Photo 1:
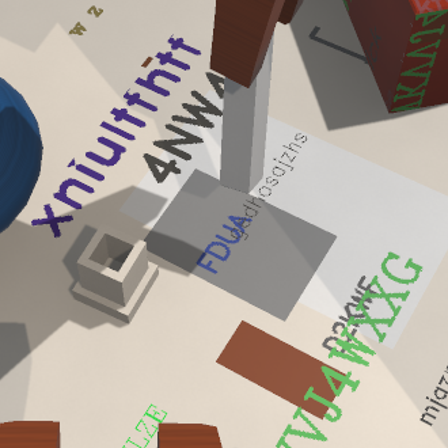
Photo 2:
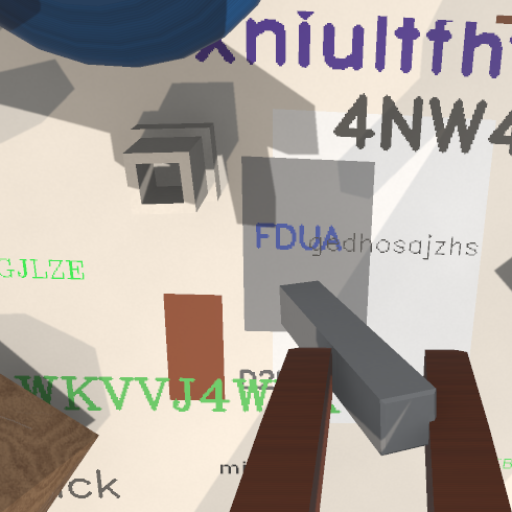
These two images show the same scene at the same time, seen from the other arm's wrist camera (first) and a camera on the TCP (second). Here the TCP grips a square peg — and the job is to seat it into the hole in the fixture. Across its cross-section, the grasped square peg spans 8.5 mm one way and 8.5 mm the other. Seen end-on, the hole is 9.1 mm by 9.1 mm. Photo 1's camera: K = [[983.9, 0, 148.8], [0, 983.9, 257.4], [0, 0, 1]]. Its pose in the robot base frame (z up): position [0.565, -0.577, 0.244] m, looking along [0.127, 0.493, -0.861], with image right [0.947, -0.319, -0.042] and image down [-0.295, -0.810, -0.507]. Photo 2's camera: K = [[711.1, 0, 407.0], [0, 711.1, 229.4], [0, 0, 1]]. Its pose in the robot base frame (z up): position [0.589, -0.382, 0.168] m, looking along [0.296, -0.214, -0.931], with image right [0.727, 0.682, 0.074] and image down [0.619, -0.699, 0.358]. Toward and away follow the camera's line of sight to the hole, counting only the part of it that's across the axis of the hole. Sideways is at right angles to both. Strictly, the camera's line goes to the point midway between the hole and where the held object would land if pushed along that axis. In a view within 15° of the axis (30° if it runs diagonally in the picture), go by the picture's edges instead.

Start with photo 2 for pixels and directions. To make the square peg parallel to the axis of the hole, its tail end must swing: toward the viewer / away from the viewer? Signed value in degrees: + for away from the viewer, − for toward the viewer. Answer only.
16
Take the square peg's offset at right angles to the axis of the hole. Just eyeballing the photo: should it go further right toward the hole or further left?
It should go further left.
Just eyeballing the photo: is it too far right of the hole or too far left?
It's too far right.
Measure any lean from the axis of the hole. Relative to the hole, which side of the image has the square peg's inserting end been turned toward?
Left
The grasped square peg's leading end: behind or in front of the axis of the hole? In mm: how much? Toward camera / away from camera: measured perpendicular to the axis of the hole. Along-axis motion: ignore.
9.0 mm behind
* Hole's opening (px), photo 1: (111, 252)
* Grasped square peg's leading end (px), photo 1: (241, 182)
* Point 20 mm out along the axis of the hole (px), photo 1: (105, 211)
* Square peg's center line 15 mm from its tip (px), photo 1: (244, 133)
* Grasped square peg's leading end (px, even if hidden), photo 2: (299, 301)
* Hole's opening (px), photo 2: (160, 183)
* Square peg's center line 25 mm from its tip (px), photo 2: (334, 340)
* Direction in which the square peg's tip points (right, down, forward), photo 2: [-0.40, -0.20, 0.90]
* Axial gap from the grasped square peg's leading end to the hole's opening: 10.5 mm
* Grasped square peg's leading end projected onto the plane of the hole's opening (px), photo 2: (302, 280)
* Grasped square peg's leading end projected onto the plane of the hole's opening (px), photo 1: (239, 204)
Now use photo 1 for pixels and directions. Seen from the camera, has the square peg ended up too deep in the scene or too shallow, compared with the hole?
Too deep
